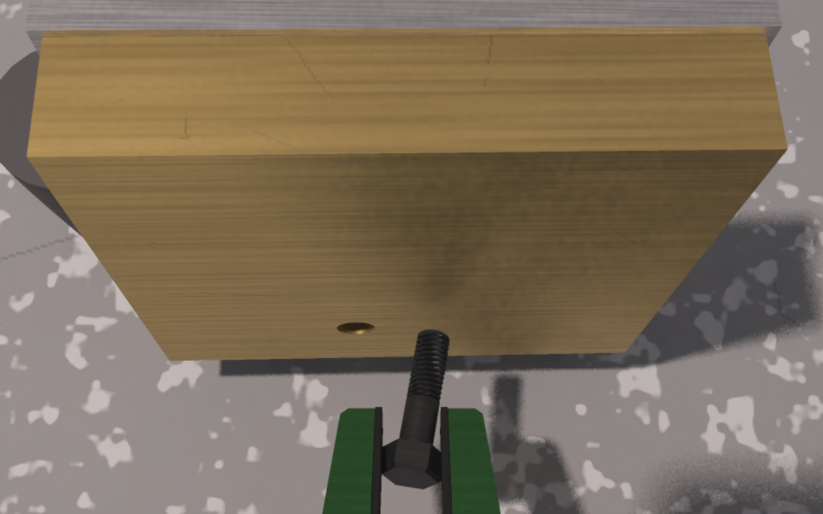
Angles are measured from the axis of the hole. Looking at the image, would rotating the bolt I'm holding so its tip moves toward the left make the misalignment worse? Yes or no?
No
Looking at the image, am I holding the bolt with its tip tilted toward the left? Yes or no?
No
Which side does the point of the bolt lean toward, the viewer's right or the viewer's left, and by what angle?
The viewer's right, 11°
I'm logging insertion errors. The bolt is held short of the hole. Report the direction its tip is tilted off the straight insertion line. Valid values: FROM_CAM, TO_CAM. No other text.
FROM_CAM
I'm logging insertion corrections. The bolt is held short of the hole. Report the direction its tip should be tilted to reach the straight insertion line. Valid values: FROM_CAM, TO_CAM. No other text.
TO_CAM
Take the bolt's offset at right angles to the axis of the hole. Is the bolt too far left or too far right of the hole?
right
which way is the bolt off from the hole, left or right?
right
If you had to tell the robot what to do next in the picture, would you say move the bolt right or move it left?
I'd say move it left.
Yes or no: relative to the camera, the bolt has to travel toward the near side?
No
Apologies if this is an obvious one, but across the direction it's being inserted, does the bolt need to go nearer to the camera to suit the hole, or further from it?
further
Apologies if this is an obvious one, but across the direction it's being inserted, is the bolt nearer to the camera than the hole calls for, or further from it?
nearer
